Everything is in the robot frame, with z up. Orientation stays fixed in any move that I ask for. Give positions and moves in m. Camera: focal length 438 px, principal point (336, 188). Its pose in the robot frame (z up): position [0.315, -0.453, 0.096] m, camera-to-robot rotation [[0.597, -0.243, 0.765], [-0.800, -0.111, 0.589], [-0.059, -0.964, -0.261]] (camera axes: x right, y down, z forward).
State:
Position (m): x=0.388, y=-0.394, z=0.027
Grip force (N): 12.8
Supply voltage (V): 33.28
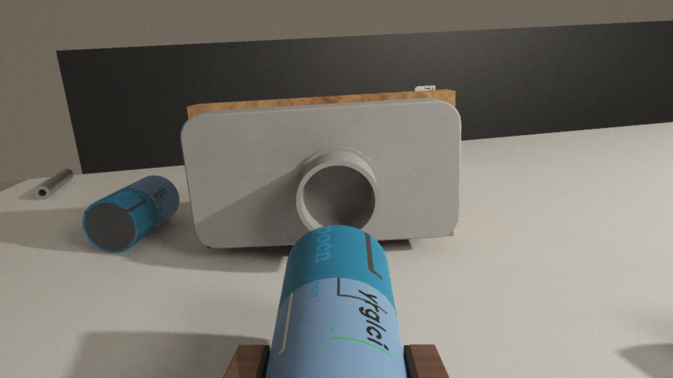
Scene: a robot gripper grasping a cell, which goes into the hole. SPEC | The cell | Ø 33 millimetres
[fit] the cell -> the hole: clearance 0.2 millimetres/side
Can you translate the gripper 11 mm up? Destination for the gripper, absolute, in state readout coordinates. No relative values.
x=0.388, y=-0.394, z=0.038
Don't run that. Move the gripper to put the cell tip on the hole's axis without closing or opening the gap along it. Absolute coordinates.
x=0.388, y=-0.394, z=0.032
